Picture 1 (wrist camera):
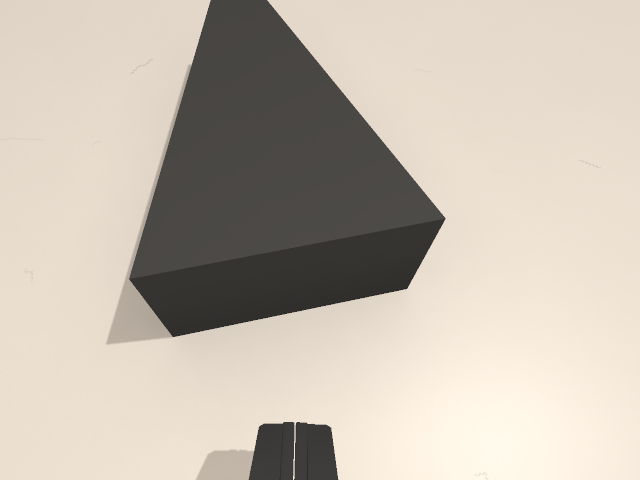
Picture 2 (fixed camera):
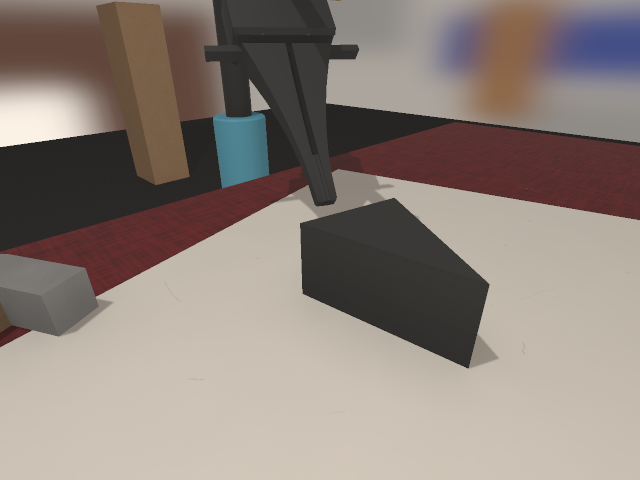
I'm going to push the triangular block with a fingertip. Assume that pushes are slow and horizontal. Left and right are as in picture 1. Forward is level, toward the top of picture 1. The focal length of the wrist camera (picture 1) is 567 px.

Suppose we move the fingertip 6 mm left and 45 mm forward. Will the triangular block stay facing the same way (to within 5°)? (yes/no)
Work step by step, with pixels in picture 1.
The push goes from [294, 436] to [272, 226].
In picture 1, it goes mostly up.
The center of mass is at [270, 180]. Projected to the push's height, it's at [268, 154].
The push's line passes through the center of mass.
Pushing up, through the center of mass, slides it with almost no turn.
Answer: yes

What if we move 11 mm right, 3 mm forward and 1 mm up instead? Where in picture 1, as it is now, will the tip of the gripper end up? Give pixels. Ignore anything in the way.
[349, 418]

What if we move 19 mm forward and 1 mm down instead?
[296, 341]

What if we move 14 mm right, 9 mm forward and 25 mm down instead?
[352, 406]
